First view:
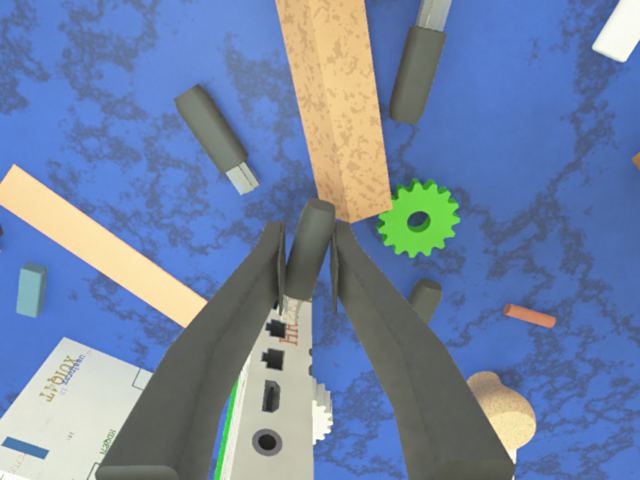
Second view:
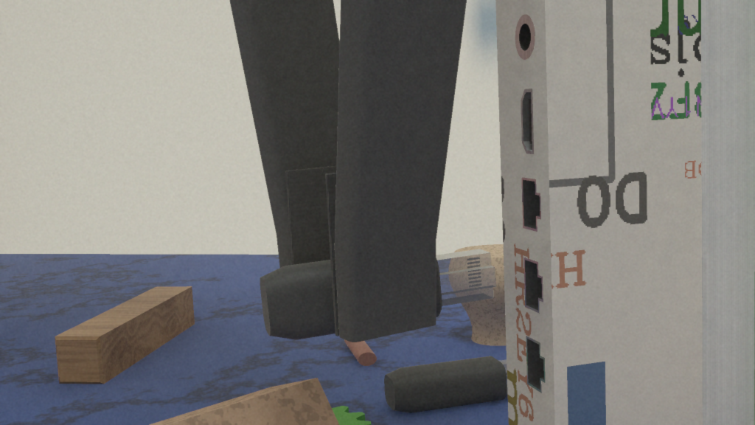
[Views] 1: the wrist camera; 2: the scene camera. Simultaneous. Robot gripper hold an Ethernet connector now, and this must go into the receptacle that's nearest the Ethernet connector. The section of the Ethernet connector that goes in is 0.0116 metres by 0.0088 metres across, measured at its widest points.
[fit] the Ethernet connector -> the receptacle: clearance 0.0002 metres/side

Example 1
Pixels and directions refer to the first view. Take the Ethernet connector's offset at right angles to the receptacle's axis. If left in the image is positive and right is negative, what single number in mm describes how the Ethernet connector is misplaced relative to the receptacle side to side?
-2.9 mm
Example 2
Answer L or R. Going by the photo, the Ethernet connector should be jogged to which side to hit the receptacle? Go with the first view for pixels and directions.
L
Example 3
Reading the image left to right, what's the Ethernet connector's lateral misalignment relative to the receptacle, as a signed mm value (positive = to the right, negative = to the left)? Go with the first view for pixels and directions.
+2.9 mm
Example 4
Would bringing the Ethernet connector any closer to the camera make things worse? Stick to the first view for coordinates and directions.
Yes
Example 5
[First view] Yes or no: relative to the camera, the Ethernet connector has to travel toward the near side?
No
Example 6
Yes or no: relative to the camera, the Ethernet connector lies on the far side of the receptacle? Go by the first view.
No
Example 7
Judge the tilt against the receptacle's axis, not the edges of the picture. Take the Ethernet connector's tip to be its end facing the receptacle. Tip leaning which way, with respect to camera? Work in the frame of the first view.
Toward the camera.
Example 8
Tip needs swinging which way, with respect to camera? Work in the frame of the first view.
Away from the camera.
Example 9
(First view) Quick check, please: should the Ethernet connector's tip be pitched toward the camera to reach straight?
No
